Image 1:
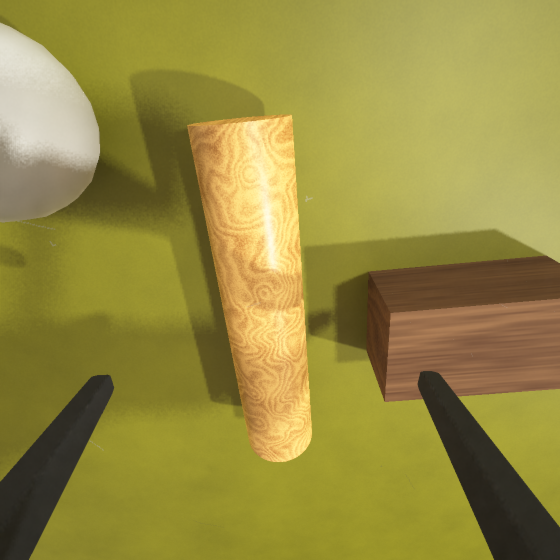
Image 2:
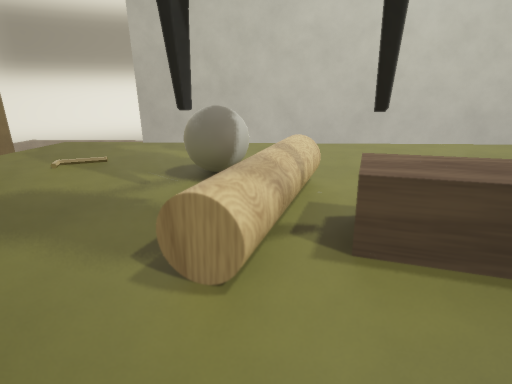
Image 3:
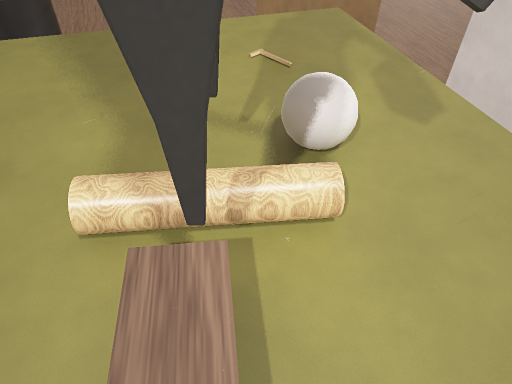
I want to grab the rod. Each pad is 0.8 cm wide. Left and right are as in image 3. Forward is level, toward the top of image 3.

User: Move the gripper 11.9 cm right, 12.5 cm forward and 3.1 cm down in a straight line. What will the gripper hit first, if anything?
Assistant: Nothing
